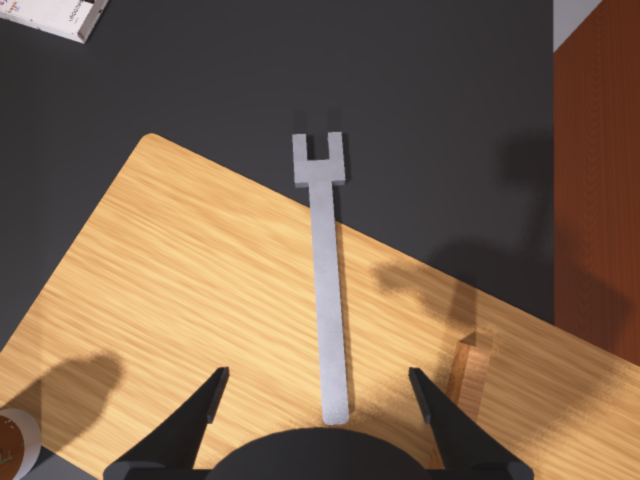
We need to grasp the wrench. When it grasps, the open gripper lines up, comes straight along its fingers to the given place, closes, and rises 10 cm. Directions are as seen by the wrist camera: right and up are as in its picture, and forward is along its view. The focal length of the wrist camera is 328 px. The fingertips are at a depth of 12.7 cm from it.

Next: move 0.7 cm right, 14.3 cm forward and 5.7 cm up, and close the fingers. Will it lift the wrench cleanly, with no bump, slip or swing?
No.

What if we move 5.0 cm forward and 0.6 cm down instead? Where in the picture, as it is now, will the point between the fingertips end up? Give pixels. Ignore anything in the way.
[319, 344]

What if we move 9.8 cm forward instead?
[319, 313]

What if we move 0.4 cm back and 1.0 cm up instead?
[319, 347]

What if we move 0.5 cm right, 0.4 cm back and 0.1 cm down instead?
[332, 377]

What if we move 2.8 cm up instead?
[319, 298]

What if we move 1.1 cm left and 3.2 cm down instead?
[291, 452]
